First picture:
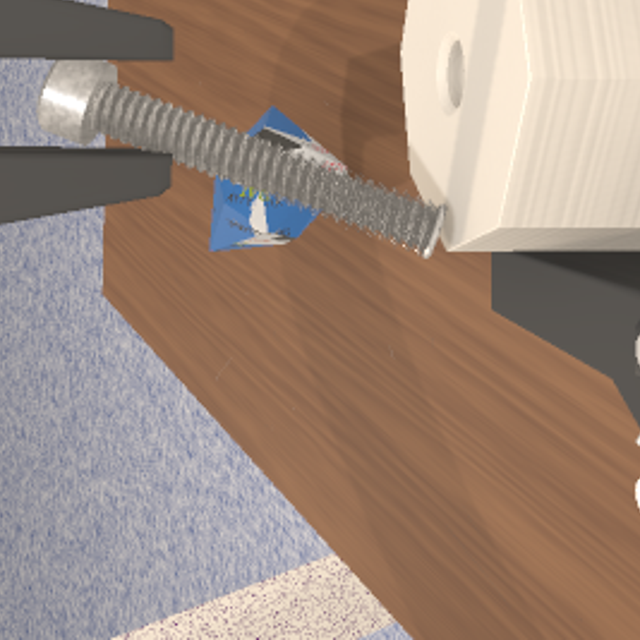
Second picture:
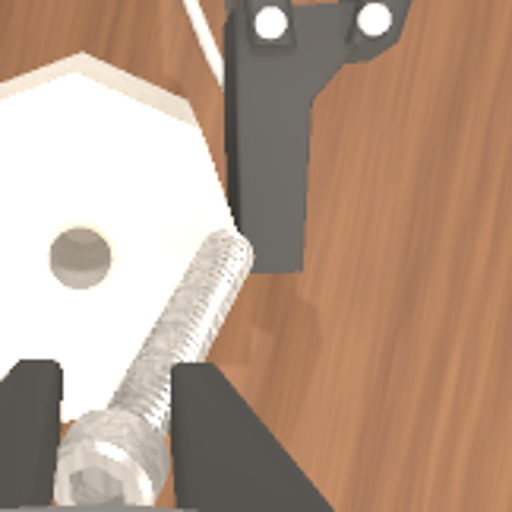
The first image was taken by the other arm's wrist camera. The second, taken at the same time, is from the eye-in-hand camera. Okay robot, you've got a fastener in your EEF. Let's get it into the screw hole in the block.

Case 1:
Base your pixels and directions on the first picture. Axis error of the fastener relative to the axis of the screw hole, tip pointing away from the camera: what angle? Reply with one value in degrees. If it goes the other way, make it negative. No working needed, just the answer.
-14.7
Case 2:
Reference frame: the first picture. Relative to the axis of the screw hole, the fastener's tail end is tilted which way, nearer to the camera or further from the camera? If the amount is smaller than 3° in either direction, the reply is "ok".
further
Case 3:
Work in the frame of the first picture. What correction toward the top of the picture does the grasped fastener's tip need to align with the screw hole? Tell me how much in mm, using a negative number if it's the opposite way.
21.1
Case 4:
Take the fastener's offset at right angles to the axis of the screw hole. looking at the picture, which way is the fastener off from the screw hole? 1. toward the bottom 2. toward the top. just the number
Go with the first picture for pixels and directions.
1
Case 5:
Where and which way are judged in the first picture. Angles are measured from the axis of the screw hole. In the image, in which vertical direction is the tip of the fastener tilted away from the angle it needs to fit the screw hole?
Down
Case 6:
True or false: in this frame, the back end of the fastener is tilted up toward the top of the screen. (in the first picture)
True
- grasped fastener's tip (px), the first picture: (437, 232)
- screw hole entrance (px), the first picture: (449, 73)
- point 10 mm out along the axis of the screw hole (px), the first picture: (376, 72)
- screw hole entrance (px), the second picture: (79, 260)
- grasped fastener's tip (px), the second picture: (227, 253)
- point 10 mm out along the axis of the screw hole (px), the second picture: (77, 275)
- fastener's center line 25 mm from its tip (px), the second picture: (178, 342)
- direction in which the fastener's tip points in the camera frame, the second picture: [0.34, -0.50, 0.80]
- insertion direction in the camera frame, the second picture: [0.03, -0.25, 0.97]
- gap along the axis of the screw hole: 1.6 mm
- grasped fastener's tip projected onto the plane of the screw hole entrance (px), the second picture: (227, 250)
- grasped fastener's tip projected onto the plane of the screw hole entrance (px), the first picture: (449, 232)
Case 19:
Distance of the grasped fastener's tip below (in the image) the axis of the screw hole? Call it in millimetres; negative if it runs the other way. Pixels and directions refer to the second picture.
-1.6
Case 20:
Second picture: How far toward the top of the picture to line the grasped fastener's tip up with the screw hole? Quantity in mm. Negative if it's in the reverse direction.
-1.6
